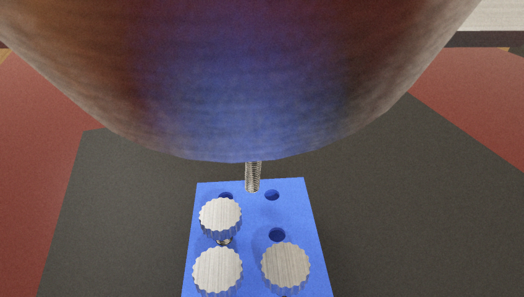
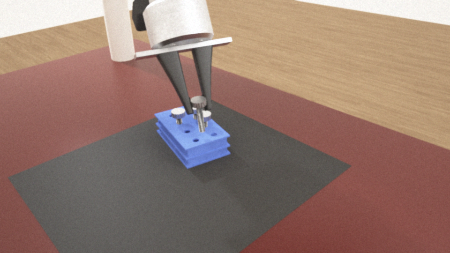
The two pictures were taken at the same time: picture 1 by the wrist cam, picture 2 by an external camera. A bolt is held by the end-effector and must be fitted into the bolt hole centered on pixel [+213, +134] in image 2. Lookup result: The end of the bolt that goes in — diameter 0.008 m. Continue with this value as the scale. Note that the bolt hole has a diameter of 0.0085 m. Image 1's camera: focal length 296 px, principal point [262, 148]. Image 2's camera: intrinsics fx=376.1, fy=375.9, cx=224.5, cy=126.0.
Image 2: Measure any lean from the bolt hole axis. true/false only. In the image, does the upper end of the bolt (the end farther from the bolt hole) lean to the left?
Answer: true

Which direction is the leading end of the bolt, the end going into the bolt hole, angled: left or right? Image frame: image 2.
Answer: right

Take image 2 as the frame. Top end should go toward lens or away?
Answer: away

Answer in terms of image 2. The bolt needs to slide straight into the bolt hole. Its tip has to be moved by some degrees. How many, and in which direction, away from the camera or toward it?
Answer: 2 degrees, toward the camera.

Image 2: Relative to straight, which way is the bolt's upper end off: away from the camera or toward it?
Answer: Its upper end is off toward the camera.

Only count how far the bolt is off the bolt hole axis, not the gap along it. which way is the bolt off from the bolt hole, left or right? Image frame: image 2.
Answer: left

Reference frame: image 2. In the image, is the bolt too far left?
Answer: Yes

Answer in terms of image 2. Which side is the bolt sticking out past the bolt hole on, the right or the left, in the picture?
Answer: left

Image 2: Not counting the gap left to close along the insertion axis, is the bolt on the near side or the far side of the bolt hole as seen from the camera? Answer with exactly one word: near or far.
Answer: near

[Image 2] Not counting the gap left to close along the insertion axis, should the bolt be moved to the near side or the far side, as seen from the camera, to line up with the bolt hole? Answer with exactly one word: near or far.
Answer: far

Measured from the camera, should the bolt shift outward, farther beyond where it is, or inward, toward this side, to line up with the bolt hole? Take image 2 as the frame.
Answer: Outward
